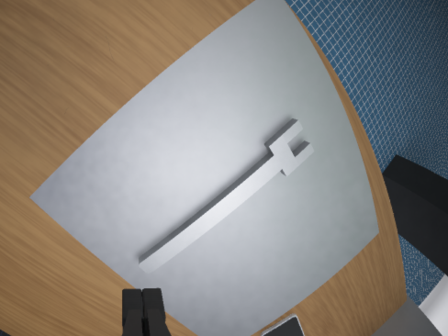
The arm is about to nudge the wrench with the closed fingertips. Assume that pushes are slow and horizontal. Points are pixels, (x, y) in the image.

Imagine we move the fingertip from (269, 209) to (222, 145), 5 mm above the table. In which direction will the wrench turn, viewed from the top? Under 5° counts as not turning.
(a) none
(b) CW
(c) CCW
c
